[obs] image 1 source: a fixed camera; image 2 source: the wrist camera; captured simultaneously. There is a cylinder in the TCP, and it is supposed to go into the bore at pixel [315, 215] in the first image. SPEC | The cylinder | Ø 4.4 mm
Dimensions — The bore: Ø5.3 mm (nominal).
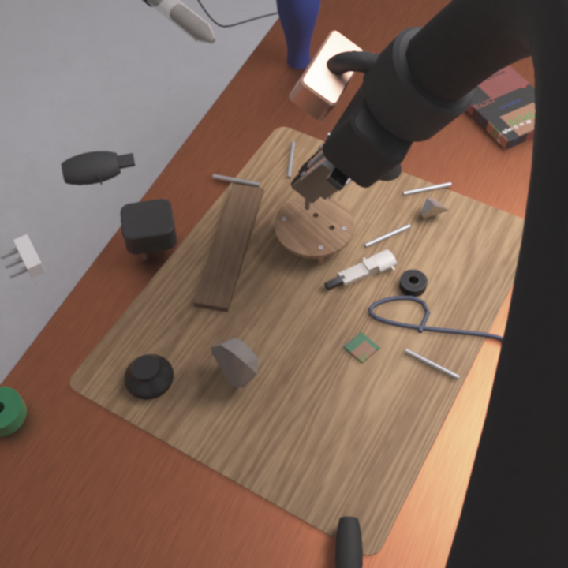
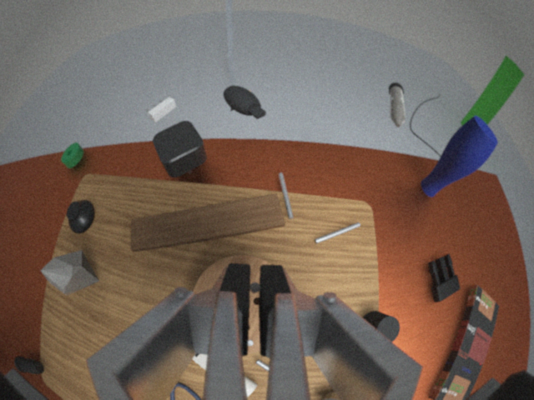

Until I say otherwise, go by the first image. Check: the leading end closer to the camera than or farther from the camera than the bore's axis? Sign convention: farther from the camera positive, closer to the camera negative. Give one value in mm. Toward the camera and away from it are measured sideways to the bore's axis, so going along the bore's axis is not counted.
+1.0

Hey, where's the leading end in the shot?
(307, 208)

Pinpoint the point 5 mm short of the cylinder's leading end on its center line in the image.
(307, 204)

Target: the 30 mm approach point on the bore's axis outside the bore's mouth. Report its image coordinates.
(316, 192)

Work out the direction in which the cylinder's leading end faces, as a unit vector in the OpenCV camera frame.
[-0.02, 0.58, 0.82]

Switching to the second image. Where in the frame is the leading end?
(254, 289)

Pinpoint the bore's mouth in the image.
(257, 301)

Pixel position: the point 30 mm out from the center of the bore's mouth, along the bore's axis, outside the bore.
(257, 300)

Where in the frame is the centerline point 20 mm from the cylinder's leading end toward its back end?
(254, 289)

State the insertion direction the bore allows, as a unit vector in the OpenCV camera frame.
[-0.05, 0.47, 0.88]

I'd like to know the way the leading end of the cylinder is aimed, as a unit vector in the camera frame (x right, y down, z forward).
[-0.07, 0.44, 0.90]

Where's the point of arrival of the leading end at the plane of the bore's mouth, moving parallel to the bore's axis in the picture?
(254, 290)

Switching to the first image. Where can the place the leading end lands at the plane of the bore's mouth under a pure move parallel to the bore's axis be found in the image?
(307, 214)

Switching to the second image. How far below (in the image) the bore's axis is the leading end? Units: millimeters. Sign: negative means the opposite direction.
-7.2

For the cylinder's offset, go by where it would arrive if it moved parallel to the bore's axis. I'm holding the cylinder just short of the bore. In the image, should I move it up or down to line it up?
down
